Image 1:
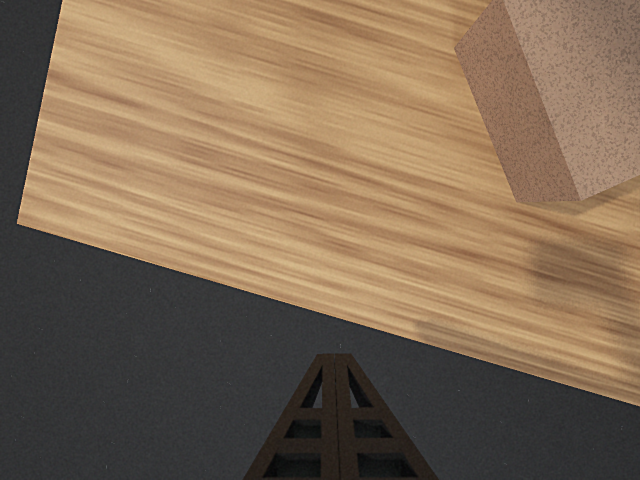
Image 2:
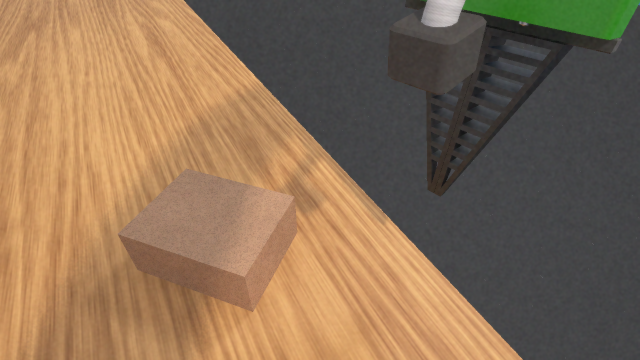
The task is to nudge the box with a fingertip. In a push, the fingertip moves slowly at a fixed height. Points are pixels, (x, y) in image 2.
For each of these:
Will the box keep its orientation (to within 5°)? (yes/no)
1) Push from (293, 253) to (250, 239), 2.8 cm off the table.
yes
